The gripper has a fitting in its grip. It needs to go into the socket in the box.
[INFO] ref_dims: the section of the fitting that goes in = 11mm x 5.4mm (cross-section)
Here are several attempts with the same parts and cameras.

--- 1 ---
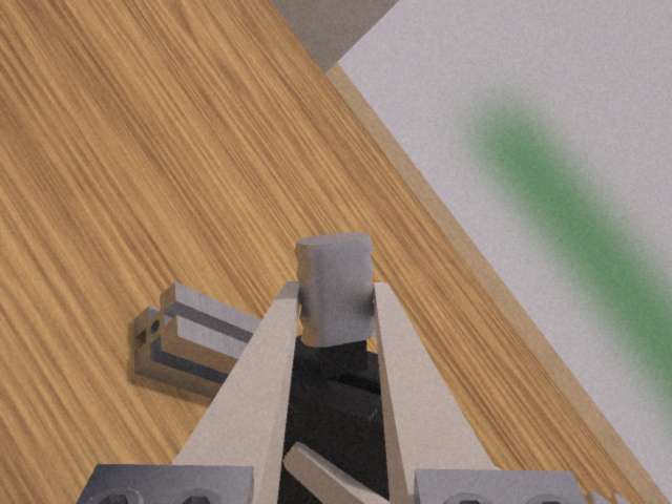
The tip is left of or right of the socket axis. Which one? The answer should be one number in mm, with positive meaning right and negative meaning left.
-5

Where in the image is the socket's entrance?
(359, 381)

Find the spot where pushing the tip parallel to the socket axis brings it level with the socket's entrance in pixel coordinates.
(339, 376)

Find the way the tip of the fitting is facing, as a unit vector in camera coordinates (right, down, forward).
[0.06, 0.98, 0.21]

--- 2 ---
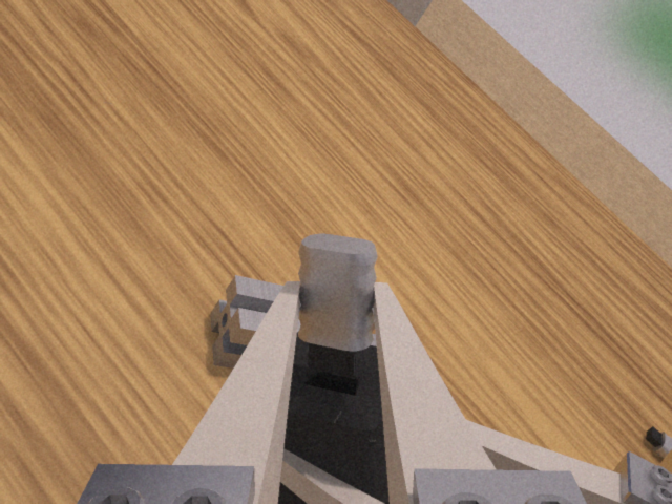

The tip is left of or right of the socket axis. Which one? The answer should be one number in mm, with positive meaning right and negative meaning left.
0

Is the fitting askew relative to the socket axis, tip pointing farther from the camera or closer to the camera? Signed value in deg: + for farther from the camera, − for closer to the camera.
0

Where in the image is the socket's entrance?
(333, 380)

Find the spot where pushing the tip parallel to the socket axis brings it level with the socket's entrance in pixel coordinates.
(334, 379)

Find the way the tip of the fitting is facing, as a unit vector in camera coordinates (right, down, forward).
[-0.02, 0.94, 0.35]

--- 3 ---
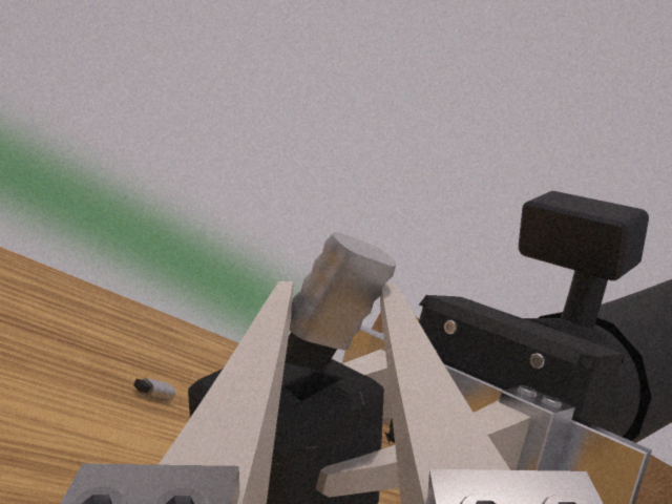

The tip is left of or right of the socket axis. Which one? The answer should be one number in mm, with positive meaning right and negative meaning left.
-2

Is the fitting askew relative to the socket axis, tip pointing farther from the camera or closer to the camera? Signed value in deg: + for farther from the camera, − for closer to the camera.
-1

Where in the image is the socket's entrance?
(310, 383)

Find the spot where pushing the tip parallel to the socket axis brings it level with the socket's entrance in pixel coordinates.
(300, 380)

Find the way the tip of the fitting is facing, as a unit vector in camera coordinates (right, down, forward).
[-0.48, 0.83, 0.28]

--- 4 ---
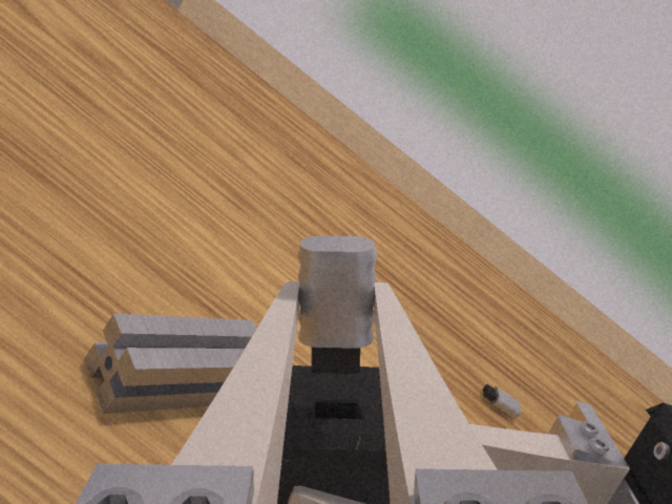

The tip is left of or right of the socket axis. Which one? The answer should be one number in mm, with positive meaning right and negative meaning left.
0

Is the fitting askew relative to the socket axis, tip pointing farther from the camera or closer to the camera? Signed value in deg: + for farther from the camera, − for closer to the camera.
0

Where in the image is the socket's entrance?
(335, 408)

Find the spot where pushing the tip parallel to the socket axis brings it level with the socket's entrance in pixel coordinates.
(335, 408)

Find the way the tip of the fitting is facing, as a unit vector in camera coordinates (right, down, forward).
[-0.01, 0.94, 0.35]

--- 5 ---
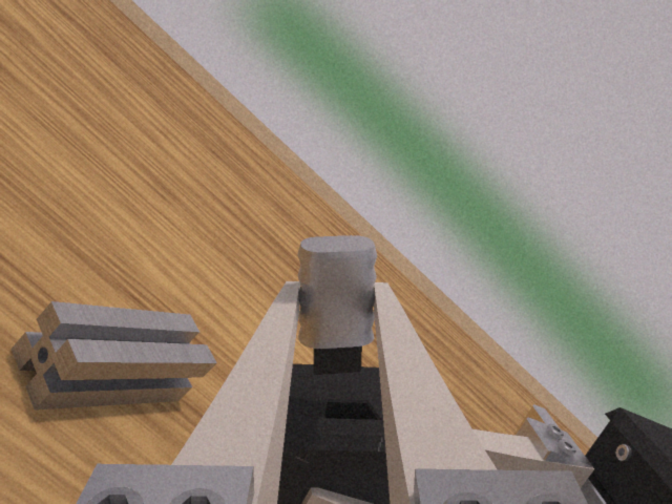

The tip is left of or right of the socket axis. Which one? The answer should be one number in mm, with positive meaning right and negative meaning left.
-5

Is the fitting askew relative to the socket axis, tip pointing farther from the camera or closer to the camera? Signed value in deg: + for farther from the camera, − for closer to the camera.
1

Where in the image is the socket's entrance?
(349, 409)

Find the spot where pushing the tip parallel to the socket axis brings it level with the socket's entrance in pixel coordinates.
(330, 401)

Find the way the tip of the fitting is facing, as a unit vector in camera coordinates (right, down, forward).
[-0.01, 0.94, 0.35]

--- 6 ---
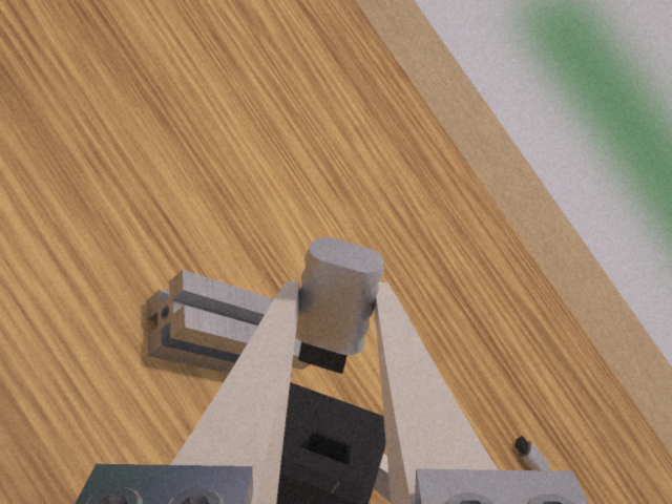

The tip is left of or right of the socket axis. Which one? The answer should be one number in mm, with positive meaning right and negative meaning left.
-7

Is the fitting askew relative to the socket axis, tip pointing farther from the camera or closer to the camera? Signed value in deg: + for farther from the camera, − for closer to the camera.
9

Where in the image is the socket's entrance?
(327, 445)

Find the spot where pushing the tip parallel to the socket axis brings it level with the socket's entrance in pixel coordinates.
(302, 436)

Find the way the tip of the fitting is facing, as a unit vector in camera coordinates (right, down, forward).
[-0.17, 0.82, 0.54]

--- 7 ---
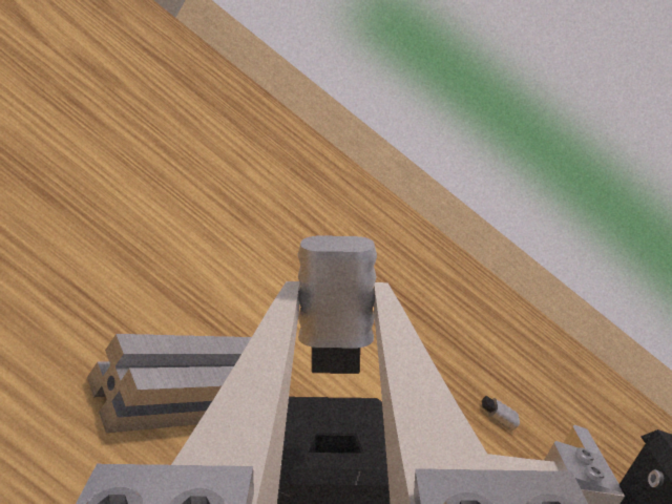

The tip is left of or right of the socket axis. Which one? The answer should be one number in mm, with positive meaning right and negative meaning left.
0

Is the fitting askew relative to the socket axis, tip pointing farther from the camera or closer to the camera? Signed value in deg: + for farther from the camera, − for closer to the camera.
0

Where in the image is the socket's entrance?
(334, 442)

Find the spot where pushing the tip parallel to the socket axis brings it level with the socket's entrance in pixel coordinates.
(334, 442)

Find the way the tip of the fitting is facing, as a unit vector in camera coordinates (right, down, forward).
[-0.01, 0.94, 0.35]

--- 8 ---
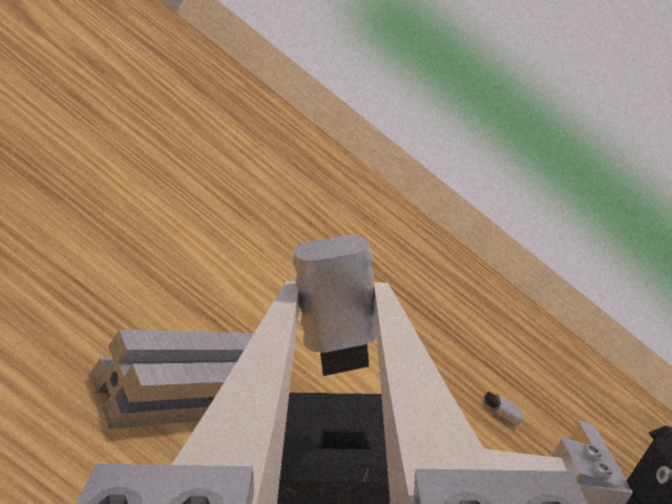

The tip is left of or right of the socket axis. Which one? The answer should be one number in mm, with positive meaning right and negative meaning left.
0

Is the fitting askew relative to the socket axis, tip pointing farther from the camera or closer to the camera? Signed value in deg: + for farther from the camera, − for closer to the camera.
5

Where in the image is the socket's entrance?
(342, 438)

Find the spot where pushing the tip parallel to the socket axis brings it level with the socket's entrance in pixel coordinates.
(342, 432)

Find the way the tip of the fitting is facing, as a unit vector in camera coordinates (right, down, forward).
[0.09, 0.90, 0.43]
